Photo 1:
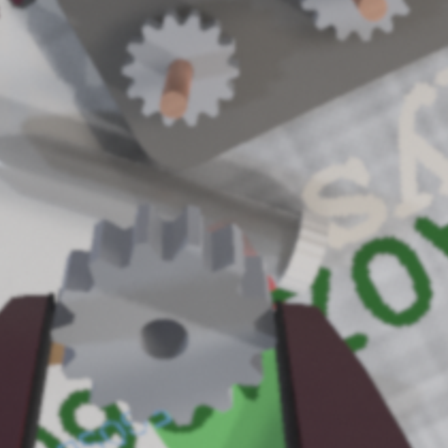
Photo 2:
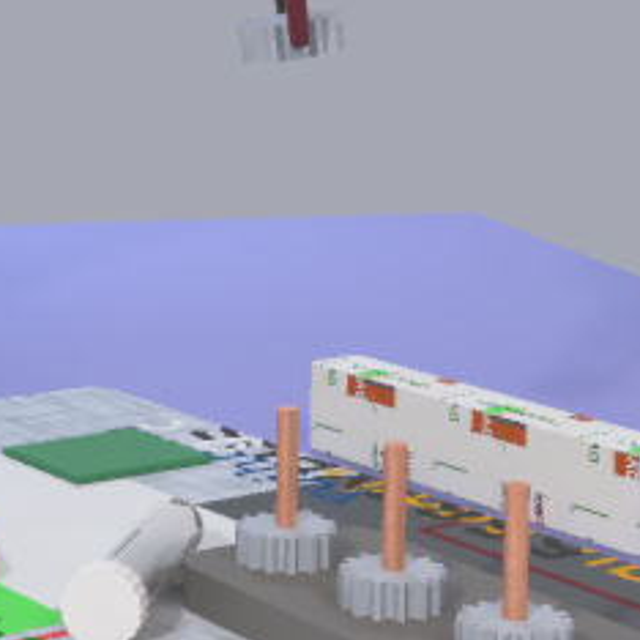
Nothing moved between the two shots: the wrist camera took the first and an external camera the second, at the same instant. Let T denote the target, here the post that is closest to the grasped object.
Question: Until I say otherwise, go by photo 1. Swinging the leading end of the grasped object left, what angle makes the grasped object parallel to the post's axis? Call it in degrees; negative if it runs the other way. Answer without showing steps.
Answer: -3.4
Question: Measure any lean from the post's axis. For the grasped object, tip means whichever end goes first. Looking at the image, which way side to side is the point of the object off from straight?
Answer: Left
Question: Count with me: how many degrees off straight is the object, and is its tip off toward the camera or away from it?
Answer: 7.9 degrees, toward the camera.
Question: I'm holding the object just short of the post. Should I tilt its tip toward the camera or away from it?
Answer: Away from the camera.
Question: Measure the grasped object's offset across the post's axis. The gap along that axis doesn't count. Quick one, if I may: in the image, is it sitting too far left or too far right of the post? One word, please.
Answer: right
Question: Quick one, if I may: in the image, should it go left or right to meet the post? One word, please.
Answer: left
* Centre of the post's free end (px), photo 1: (173, 105)
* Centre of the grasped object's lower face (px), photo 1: (165, 296)
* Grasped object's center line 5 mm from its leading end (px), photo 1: (164, 319)
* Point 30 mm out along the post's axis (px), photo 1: (164, 149)
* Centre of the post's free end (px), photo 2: (287, 408)
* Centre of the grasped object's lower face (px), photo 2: (294, 54)
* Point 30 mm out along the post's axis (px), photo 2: (289, 291)
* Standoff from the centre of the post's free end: 90.2 mm
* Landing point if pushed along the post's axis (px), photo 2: (289, 411)
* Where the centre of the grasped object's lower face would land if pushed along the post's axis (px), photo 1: (192, 106)
